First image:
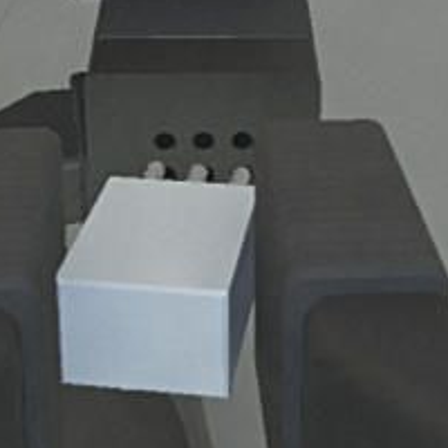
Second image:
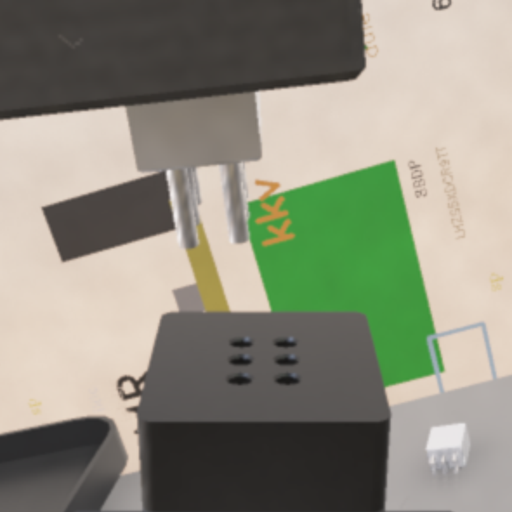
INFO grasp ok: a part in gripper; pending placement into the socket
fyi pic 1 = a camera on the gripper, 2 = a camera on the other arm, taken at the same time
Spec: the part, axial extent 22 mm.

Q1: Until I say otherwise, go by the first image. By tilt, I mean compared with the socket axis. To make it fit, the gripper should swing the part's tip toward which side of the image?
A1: Left
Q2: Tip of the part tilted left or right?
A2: Right
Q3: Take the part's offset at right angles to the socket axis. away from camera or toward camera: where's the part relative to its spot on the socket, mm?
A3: toward camera, 3.5 mm
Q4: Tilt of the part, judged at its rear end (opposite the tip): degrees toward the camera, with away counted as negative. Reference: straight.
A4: 6°
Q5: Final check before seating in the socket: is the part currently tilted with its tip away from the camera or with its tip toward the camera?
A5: It is tilted with its tip 6° away from the camera.
